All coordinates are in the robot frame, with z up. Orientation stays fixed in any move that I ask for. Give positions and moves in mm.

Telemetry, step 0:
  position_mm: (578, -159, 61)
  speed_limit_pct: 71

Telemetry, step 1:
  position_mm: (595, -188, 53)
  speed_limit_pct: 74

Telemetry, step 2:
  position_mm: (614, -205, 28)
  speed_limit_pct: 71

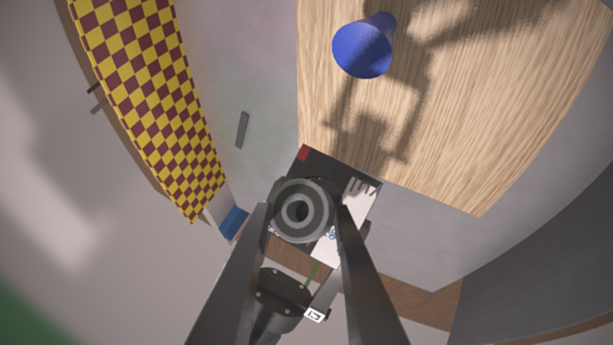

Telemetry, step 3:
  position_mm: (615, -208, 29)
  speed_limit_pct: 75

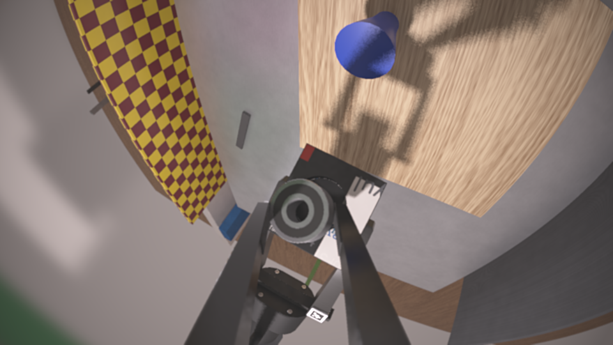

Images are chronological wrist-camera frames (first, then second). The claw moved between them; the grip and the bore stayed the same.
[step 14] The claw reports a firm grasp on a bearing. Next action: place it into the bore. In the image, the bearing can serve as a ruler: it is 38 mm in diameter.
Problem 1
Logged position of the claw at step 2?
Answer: (614, -205, 28)
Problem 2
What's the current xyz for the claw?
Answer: (615, -208, 29)
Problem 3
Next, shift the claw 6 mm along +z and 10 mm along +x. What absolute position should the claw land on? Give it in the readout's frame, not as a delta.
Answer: (625, -208, 35)
